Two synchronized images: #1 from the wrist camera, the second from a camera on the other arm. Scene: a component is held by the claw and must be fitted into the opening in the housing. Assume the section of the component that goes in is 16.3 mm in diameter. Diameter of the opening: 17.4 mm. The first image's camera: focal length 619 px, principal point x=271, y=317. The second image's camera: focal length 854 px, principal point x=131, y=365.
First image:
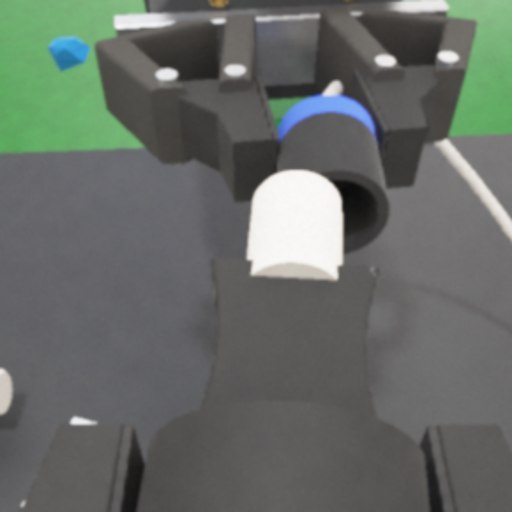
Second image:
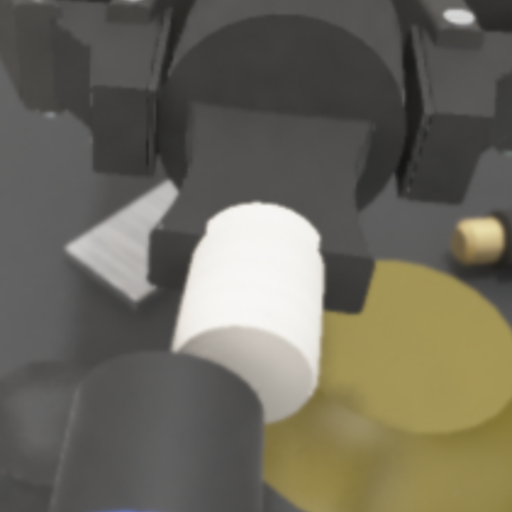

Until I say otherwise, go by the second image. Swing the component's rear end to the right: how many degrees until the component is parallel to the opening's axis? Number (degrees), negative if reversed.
-4
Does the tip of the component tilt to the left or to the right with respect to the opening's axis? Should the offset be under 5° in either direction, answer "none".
none
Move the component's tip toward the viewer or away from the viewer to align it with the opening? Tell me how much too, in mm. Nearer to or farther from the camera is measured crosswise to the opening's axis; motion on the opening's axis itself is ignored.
away, 5 mm
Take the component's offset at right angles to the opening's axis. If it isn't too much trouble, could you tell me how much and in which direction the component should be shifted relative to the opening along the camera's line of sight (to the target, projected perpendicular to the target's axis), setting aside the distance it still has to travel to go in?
5 mm away from the camera
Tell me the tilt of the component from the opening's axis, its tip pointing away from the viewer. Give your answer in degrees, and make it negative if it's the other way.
-4
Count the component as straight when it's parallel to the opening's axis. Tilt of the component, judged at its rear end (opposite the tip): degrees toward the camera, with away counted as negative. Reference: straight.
-4°
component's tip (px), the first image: x=297, y=203
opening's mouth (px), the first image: x=333, y=216
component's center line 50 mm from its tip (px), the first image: x=285, y=456
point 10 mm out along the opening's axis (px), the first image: x=338, y=251
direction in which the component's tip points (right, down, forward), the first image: [0.05, -0.81, 0.59]
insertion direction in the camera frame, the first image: [-0.01, -0.77, 0.64]
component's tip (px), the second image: x=241, y=377
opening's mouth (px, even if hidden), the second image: x=168, y=414
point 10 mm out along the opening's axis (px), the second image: x=177, y=349
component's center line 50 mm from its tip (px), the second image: x=275, y=142
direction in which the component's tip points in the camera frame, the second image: [-0.19, 0.70, -0.69]
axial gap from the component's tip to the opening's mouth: 2 mm
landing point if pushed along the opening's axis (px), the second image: x=240, y=394
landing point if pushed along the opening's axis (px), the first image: x=296, y=195
